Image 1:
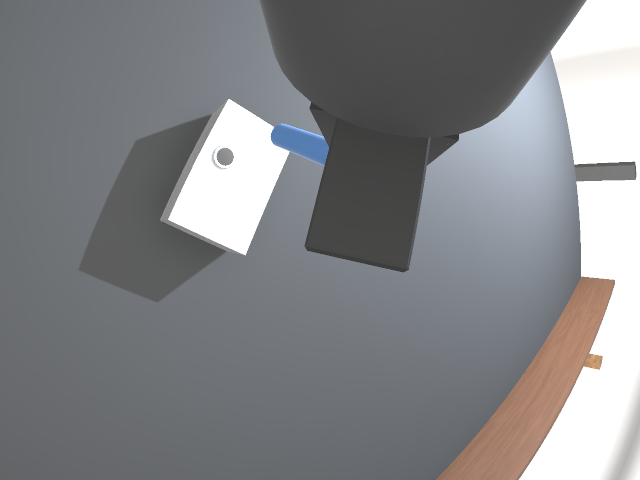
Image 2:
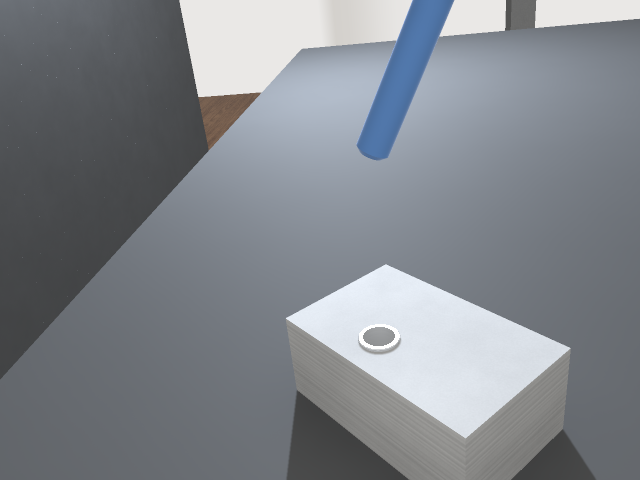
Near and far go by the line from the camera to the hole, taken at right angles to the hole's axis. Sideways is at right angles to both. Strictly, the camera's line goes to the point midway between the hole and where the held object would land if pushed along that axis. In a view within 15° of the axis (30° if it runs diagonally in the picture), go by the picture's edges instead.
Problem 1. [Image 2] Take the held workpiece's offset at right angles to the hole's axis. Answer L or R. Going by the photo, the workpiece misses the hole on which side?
R
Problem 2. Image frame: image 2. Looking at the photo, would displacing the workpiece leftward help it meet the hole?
Yes
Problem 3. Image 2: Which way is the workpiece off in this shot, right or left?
It's off to the right.
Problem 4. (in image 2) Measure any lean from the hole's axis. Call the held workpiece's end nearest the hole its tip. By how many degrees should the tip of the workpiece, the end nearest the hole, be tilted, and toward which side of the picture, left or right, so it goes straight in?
25° to the right
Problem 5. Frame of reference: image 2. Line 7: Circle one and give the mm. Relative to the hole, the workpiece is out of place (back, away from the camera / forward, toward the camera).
Back, away from the camera, 3 mm
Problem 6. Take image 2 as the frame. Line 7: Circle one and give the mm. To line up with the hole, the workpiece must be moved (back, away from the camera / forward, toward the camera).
Forward, toward the camera, 3 mm
